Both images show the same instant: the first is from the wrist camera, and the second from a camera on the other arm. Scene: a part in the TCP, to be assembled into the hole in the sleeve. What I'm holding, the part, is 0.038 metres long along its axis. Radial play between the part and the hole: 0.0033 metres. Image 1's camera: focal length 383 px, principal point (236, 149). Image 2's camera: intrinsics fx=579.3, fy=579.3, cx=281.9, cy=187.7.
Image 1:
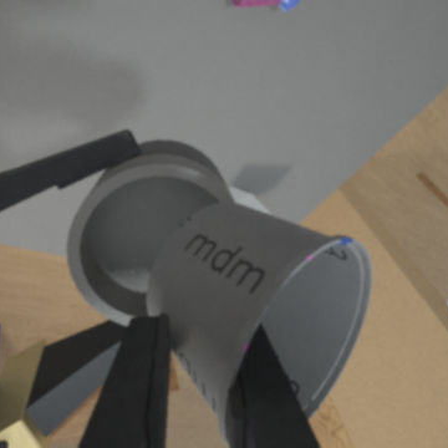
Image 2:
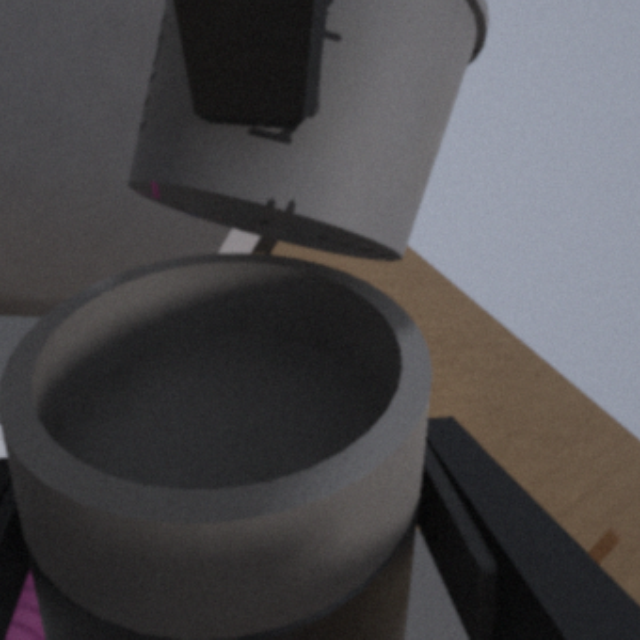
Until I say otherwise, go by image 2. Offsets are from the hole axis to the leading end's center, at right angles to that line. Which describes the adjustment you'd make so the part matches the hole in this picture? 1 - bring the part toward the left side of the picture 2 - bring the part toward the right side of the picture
1
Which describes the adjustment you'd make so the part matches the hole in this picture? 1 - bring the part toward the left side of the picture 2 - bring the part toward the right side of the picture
1
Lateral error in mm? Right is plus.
7 mm
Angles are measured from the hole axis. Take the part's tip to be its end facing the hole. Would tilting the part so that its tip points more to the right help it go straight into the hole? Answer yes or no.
yes
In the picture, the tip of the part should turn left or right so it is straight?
right
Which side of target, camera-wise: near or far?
Far.
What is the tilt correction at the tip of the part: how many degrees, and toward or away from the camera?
29° away from the camera
